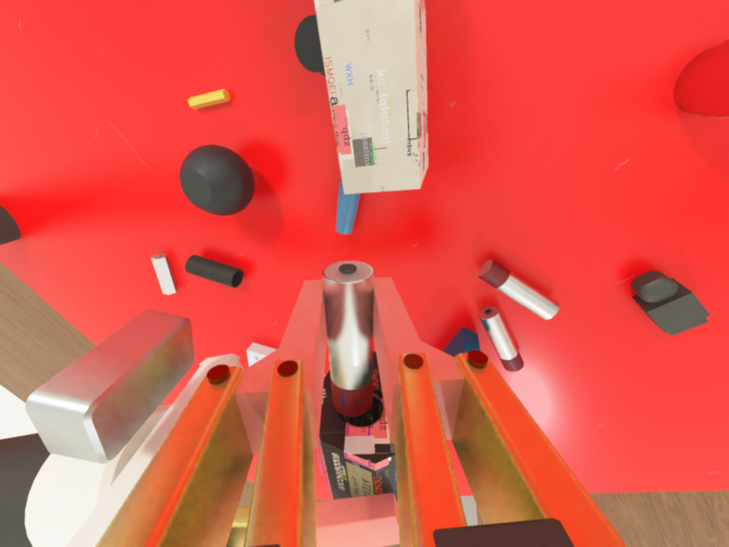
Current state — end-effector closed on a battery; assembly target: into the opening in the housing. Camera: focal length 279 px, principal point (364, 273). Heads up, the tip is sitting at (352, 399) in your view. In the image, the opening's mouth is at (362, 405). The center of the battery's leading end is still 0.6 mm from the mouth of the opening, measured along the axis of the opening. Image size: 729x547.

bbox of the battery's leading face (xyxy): [332, 383, 372, 417]
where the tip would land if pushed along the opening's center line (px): (352, 400)
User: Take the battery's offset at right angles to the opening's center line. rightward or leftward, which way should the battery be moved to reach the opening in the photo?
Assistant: rightward
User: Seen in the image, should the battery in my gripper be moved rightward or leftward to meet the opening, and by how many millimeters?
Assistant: Rightward, 3.9 mm
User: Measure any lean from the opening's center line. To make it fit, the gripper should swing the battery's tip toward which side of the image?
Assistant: Right
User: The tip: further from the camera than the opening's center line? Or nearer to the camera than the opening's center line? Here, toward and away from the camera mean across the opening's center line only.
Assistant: further
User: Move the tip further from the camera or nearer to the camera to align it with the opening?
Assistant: nearer
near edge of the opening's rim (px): (364, 424)
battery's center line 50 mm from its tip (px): (349, 306)
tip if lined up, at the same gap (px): (362, 404)
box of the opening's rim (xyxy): [341, 388, 383, 424]
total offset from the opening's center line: 5.1 mm
